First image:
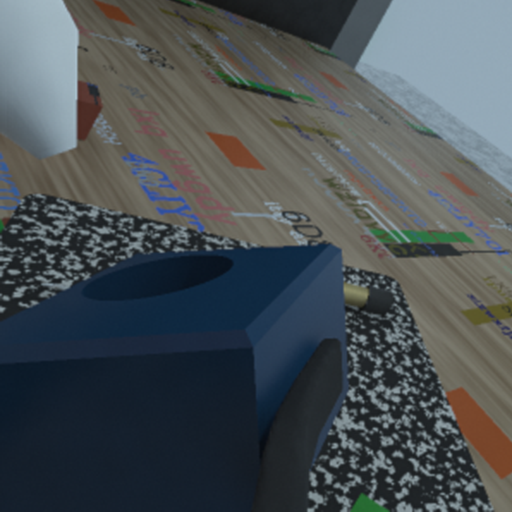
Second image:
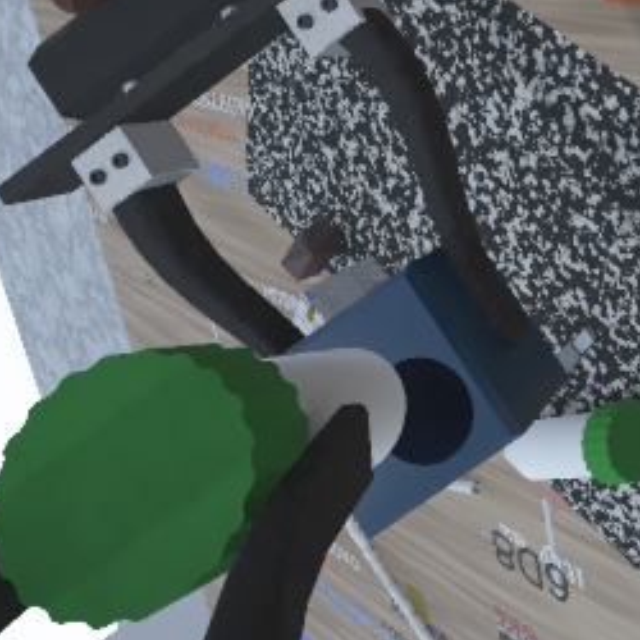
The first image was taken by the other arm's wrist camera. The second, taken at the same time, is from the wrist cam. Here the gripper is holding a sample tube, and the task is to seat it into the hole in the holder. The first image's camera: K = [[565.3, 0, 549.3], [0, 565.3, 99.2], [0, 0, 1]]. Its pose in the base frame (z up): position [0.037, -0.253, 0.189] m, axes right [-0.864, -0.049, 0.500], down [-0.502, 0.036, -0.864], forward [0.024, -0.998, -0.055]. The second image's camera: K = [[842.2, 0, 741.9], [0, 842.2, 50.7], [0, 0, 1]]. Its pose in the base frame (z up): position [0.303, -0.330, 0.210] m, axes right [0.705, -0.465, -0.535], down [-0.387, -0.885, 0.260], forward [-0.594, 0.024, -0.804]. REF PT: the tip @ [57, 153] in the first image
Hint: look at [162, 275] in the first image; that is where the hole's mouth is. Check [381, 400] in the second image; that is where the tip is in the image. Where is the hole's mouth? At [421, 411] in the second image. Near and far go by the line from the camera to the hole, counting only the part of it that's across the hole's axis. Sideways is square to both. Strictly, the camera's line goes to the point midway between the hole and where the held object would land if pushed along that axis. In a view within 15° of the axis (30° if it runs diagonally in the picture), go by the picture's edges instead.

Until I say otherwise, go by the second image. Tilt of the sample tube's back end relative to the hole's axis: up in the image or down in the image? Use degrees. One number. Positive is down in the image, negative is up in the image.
-7

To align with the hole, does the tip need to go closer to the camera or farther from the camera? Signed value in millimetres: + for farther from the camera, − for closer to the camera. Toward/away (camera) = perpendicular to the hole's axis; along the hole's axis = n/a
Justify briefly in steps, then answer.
The second image: tip at [381, 400], hole at [421, 411]
The first image: tip at [57, 153], hole at [162, 275]
Let g be the gap along the axis, d the offset away from the second image's camera, and s the offset downward in the second image
s ≈ -7.7 mm
In the second image it looks 4.4 mm out along the axis: 0.55 g + 0.83 d + 0.02 s = 4.4
In the first image it looks 26.3 mm out along the axis: 0.96 g - 0.12 d + 0.25 s = 26.3
Solving: g = 27.8 mm, d = -12.9 mm
Answer: 12.9

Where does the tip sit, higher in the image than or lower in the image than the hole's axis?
Higher

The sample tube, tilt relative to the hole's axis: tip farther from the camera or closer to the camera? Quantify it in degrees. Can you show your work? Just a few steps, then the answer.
Tip at [381, 400]
50 mm back along its center line: [266, 437]
If it were straight, that would be at [208, 538]
The difference has a component of 92.6 px closer to the camera
At about 6.18 px/mm, that's 92.6 / 6.18 = 15.0 mm
Its back end leans asin(15.0 / 50) = 17° that way, so its tip points farther from the camera
Answer: Farther, 17°
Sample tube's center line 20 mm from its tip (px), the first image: [4, 54]
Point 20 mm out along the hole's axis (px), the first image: [156, 181]
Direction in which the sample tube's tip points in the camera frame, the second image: [-0.06, 0.29, 0.96]
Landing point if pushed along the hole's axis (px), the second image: [440, 353]
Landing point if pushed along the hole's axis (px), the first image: [68, 295]
